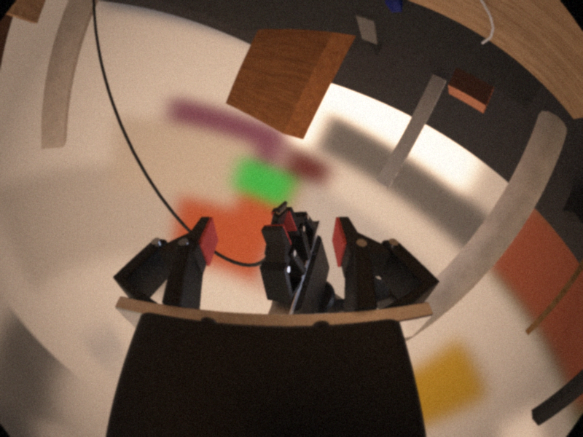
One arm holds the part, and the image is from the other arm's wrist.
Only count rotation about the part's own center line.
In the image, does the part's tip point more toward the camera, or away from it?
Toward
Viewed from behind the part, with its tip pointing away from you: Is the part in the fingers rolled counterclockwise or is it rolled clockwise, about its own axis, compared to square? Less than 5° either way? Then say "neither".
Counterclockwise
